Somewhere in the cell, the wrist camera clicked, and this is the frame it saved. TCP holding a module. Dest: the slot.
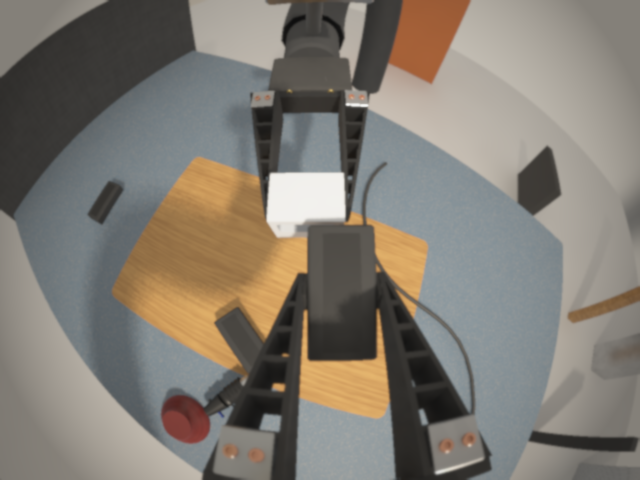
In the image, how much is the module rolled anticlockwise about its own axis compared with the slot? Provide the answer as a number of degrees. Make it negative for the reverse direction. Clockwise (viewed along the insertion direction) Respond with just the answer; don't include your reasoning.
+2
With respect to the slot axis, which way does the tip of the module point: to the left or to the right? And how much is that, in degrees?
0°
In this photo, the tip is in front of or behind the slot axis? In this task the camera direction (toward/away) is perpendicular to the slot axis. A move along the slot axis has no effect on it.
in front
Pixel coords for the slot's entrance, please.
[307, 228]
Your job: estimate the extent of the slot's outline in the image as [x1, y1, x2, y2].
[275, 224, 337, 232]
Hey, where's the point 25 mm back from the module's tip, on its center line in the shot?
[341, 272]
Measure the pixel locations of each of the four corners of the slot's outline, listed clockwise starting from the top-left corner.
[275, 224], [337, 224], [335, 232], [280, 232]
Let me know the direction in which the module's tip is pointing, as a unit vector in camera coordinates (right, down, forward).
[0.00, -0.97, 0.26]
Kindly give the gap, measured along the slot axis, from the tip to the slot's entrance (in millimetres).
4.4 mm
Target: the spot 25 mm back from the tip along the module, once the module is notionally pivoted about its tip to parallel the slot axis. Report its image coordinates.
[341, 272]
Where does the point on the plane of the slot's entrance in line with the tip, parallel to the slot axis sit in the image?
[340, 220]
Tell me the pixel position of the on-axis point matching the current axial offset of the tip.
[307, 235]
